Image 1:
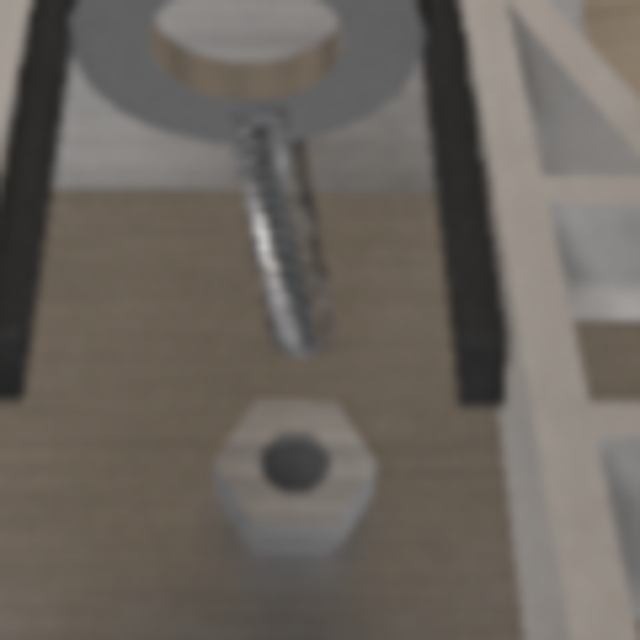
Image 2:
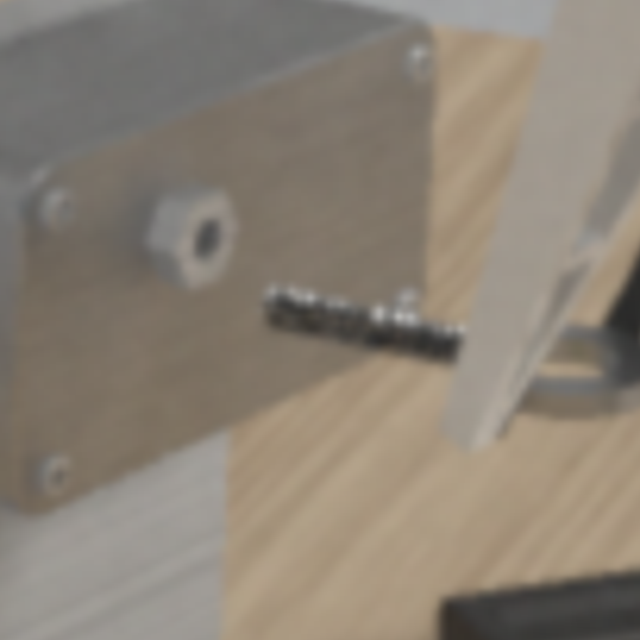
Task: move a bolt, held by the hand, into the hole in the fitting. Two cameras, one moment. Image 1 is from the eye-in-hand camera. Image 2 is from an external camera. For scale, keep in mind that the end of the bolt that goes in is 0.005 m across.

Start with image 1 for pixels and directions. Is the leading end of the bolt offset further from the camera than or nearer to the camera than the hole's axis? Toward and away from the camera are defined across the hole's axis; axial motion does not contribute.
further
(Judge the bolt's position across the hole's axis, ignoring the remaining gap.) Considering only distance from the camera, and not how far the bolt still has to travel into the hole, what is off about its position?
It is too far from the camera
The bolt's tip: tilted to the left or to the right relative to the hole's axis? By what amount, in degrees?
right, 7°
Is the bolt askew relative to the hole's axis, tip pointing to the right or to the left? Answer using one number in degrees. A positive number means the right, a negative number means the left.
7
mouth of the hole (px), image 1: (295,462)
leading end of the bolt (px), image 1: (301,329)
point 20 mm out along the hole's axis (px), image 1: (301,314)
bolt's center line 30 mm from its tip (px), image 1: (257,81)
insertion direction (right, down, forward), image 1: [-0.02, 0.65, 0.76]
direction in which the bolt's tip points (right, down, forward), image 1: [0.10, 0.63, 0.77]
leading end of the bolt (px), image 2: (270,306)
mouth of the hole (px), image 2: (207,240)
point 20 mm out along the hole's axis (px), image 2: (353,281)
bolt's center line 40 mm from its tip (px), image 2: (595,377)
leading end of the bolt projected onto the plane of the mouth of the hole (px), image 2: (204,287)
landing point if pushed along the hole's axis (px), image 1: (298,396)
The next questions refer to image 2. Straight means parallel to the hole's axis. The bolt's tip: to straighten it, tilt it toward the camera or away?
Away, by 6°.
